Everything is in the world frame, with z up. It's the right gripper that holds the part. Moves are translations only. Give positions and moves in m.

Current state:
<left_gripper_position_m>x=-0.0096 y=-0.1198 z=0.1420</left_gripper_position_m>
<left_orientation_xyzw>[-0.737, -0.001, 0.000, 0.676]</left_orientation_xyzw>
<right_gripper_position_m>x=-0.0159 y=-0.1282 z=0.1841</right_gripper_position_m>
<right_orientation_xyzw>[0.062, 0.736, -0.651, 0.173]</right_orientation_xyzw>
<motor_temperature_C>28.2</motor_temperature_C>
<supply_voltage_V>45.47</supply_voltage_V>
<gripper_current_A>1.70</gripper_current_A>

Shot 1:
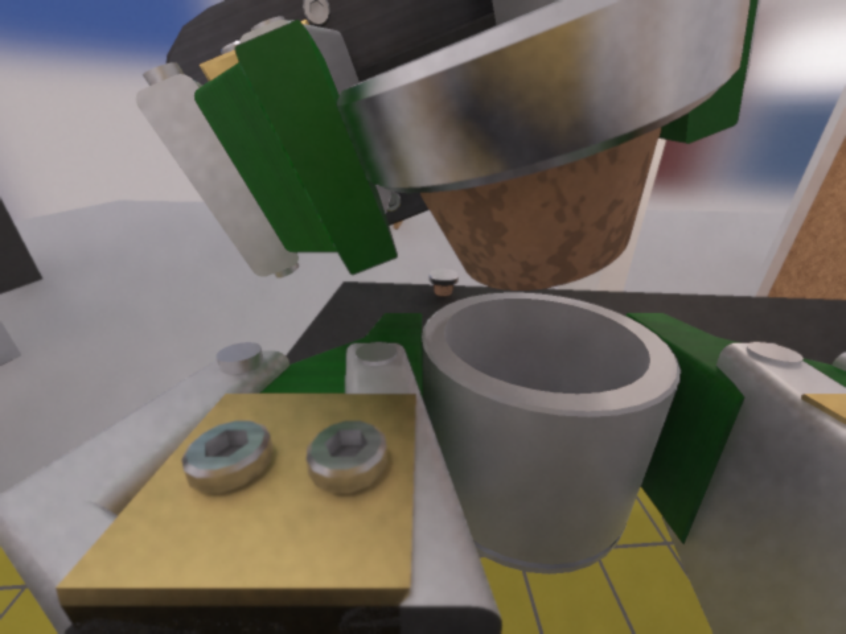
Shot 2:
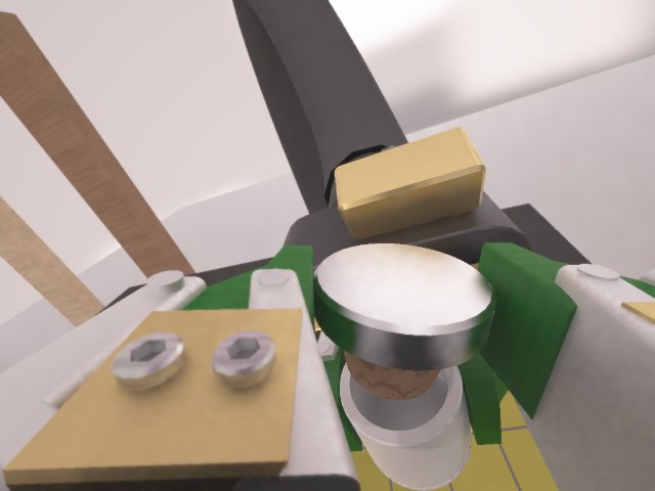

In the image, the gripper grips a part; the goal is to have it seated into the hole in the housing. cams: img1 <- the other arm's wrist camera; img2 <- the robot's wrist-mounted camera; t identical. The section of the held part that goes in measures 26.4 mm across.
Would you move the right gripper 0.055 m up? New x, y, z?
x=-0.0159 y=-0.1282 z=0.2391
